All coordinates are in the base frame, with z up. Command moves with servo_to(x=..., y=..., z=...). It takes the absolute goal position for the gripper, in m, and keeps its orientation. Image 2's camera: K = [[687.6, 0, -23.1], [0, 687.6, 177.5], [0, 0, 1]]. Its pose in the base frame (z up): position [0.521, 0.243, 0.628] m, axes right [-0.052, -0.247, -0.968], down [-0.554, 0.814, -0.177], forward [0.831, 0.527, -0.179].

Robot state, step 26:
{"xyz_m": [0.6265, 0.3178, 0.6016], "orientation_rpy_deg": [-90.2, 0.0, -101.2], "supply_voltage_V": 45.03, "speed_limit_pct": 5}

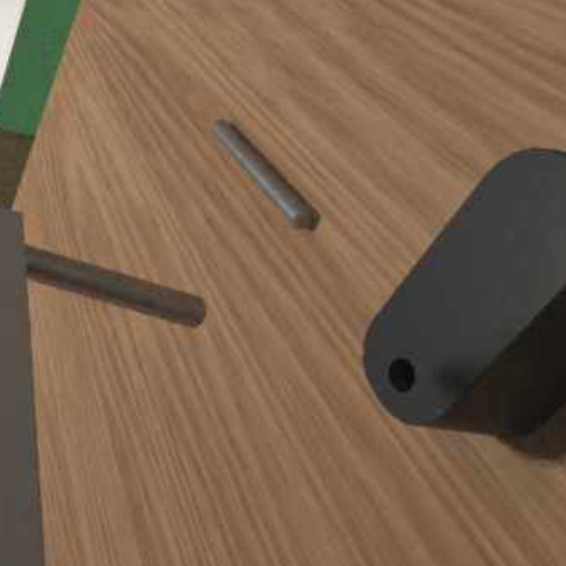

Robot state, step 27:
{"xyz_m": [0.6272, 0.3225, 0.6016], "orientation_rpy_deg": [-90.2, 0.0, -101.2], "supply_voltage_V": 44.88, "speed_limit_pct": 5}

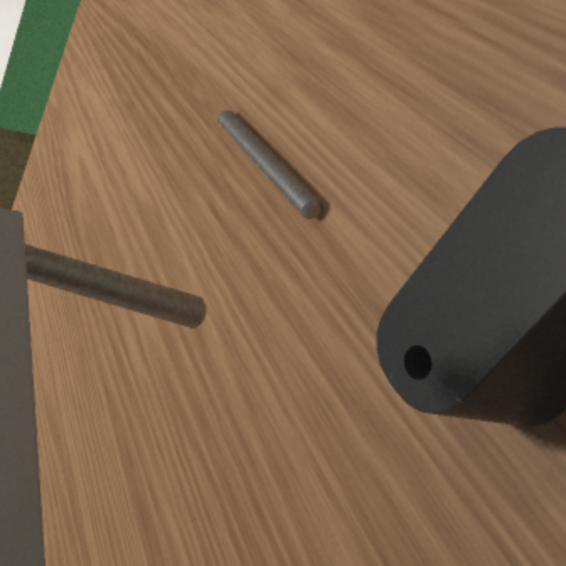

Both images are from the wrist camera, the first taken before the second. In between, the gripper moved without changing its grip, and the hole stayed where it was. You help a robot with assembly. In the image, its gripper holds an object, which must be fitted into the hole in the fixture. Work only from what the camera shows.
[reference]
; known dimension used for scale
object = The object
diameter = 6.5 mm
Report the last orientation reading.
[-90.2, 0.0, -101.2]
